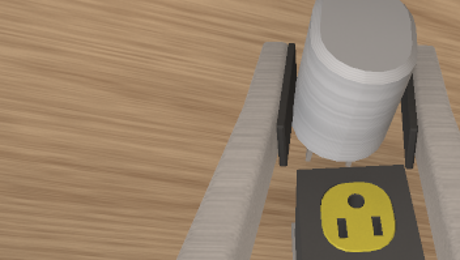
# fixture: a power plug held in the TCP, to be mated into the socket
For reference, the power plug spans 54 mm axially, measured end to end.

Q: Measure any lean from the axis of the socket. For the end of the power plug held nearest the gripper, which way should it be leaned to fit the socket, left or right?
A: left
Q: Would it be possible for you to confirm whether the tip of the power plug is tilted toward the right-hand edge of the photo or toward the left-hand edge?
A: It is tilted toward the left-hand edge.
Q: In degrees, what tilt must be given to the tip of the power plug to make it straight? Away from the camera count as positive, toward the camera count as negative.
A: -4°
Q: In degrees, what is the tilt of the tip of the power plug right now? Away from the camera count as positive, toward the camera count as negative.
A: +4°
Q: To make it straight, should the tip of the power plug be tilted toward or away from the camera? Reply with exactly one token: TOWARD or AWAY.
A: TOWARD
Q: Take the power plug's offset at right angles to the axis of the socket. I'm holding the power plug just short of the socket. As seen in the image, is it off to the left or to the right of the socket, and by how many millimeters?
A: To the left, 12.7 mm
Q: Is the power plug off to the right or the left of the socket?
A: It's off to the left.
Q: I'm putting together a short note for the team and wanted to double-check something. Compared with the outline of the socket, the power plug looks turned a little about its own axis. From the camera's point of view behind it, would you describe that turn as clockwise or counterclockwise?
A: Clockwise
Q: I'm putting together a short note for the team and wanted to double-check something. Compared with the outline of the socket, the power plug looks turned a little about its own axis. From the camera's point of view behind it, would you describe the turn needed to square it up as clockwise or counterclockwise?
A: Counterclockwise
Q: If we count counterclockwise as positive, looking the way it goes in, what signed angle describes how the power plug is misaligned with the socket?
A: -7°
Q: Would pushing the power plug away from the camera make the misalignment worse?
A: No
